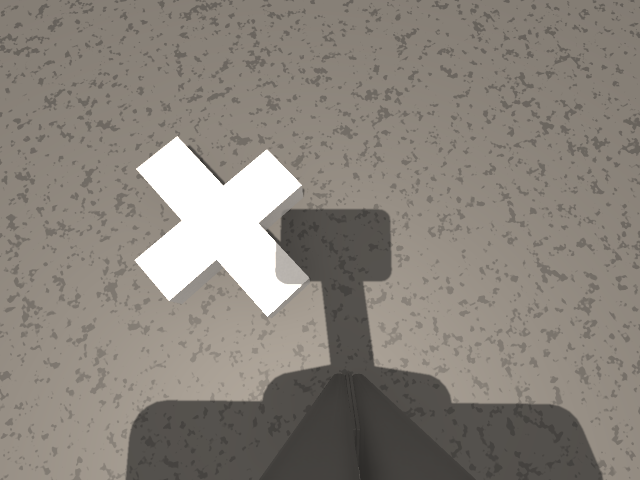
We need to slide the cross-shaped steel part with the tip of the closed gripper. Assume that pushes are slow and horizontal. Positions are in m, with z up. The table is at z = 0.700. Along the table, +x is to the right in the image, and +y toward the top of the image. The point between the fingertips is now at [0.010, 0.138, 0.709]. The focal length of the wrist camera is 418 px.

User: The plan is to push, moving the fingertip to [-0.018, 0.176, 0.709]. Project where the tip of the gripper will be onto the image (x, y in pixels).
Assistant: [263, 273]

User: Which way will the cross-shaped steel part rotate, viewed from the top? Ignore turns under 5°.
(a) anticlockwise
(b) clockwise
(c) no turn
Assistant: c
